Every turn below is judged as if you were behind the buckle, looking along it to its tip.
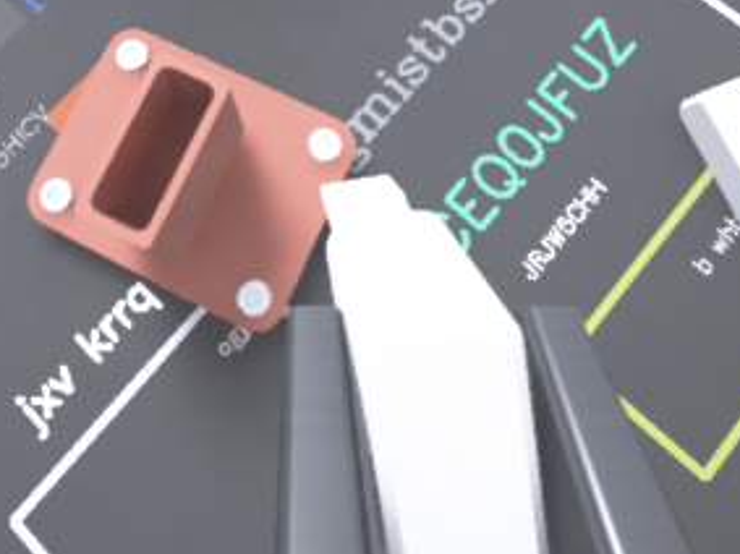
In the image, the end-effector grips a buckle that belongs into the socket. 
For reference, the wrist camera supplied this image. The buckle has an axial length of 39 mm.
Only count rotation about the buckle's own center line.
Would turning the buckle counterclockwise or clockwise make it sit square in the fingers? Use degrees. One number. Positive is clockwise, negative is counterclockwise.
10
